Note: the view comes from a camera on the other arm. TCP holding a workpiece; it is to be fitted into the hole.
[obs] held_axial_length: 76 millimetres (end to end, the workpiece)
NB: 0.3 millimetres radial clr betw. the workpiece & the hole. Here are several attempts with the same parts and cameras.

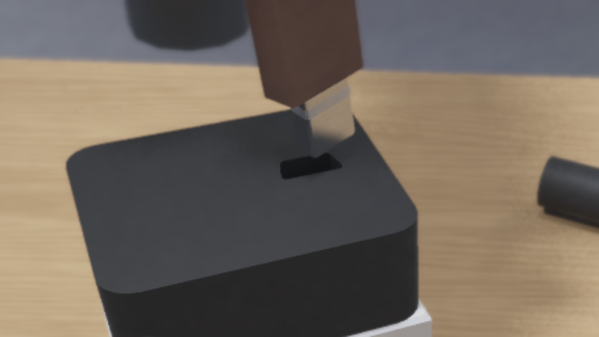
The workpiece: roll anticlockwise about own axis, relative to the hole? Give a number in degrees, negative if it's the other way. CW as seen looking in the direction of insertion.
+29

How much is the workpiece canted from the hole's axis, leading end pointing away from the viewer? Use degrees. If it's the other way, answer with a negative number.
-1

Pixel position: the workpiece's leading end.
(324, 141)

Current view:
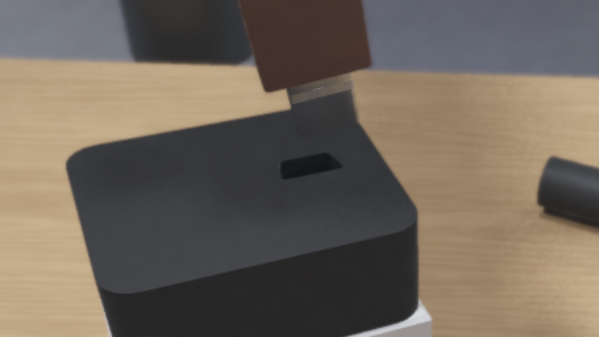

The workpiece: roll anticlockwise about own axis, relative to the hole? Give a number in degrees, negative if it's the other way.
-5

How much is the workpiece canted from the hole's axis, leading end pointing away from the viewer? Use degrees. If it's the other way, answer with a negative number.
+11

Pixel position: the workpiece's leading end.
(326, 121)

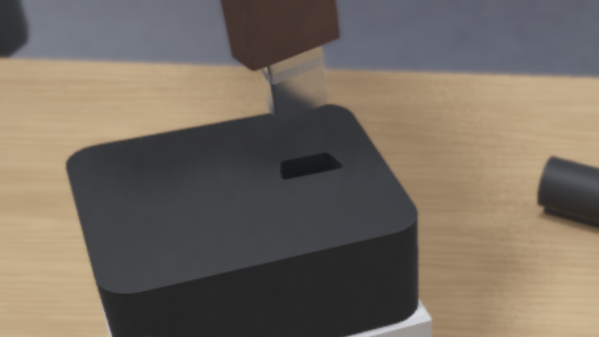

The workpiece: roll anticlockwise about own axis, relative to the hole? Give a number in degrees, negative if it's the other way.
+16

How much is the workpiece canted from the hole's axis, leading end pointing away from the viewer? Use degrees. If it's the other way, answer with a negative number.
+1

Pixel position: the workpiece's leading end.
(296, 107)

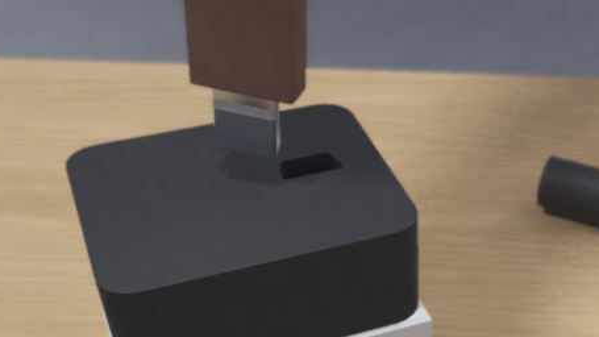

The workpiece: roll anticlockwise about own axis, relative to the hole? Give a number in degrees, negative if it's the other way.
-35

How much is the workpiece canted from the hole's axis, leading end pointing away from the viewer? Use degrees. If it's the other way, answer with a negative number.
-1

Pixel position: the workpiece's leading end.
(250, 147)

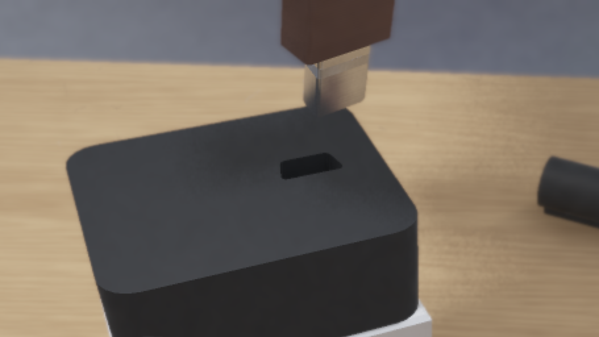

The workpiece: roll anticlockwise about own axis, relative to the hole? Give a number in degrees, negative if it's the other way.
+21

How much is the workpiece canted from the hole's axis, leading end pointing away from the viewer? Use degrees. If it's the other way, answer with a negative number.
+5

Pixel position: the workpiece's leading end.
(331, 101)

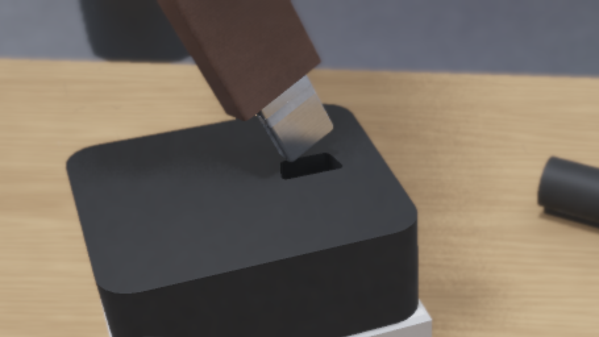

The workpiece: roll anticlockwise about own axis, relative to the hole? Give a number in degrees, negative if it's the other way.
+20

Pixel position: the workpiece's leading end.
(305, 142)

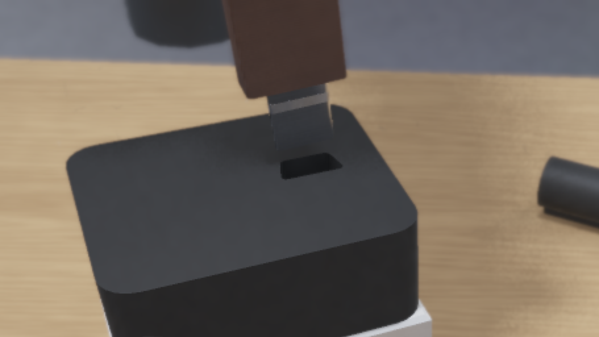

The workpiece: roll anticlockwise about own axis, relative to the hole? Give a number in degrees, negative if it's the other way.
0

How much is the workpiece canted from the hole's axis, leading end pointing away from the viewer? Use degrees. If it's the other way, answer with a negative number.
+1

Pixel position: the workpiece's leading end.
(301, 137)

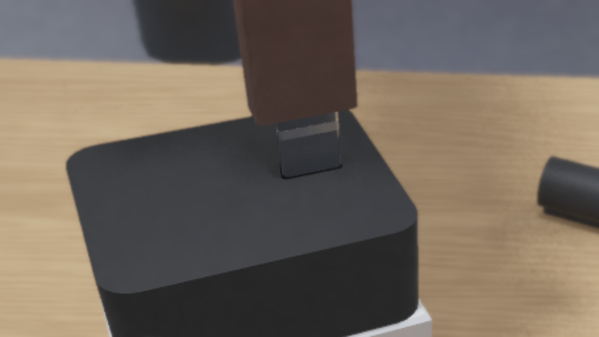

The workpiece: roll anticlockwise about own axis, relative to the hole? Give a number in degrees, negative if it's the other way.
0

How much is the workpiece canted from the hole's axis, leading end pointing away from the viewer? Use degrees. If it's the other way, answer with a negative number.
0

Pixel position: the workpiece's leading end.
(308, 164)
